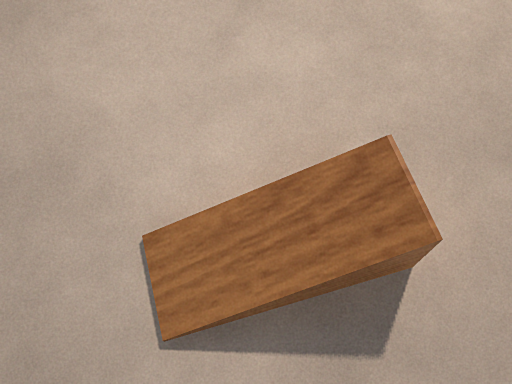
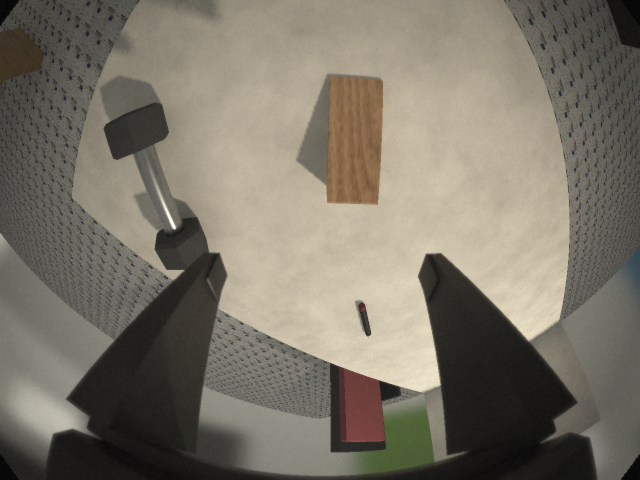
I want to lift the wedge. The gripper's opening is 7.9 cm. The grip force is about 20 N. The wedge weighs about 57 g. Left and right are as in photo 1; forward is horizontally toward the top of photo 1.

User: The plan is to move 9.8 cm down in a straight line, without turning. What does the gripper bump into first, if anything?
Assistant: Nothing
